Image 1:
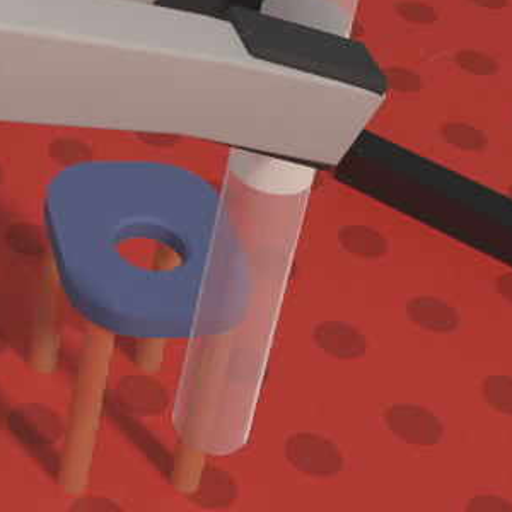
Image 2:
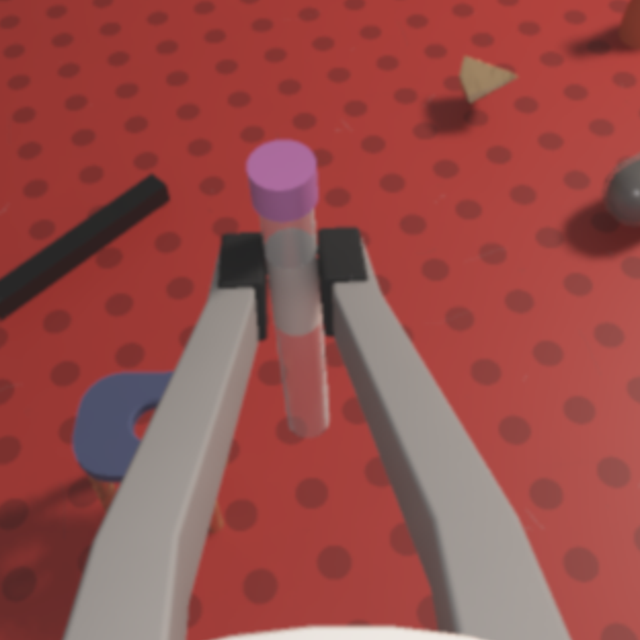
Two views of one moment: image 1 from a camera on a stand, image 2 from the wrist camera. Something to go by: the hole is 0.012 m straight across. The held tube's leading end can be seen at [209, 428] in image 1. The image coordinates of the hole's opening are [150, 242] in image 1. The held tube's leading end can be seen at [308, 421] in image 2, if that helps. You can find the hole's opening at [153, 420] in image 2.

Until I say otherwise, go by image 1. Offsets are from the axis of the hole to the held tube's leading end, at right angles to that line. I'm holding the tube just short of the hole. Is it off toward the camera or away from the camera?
It's off toward the camera.
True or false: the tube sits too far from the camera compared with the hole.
False
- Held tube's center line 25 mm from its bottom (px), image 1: [239, 302]
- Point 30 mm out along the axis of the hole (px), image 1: [178, 100]
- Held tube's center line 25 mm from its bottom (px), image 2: [303, 371]
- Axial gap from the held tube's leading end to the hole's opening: 2.3 mm
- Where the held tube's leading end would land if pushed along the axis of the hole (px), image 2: [309, 425]
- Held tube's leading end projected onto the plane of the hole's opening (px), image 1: [206, 439]
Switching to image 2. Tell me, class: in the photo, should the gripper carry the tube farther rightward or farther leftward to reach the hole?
It should carry it farther leftward.
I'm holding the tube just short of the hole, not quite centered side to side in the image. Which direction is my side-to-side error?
Rightward.
